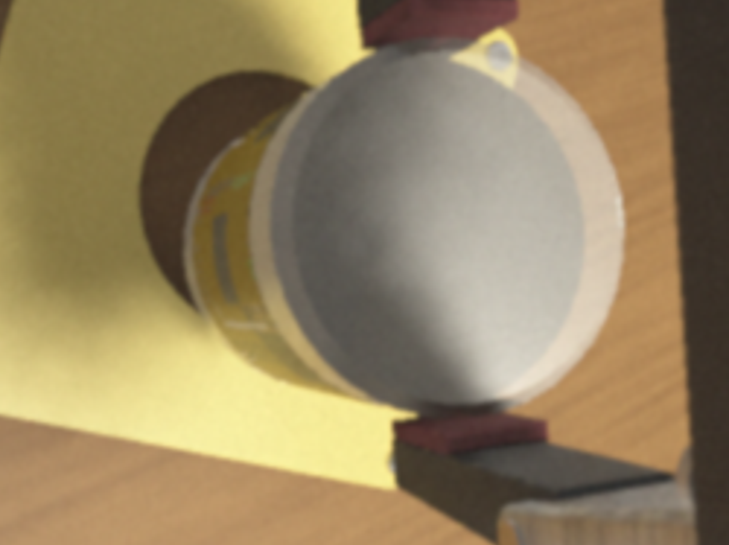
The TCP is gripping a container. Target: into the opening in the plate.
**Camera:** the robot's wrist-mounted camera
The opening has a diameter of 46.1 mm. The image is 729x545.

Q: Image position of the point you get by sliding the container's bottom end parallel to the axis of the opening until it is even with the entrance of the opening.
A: (278, 252)
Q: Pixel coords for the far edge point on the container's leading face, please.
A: (437, 246)
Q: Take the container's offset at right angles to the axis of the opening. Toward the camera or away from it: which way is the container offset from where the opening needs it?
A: Away
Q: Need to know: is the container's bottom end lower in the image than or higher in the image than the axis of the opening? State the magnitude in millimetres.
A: lower, 8.5 mm
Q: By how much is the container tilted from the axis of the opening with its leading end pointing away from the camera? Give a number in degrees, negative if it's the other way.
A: +12.3
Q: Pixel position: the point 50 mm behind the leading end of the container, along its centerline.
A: (430, 234)
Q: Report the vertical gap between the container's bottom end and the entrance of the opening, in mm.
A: 16.3 mm
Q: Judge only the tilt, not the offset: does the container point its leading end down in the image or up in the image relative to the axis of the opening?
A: down
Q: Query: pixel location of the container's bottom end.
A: (322, 252)
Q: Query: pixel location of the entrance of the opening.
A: (269, 203)
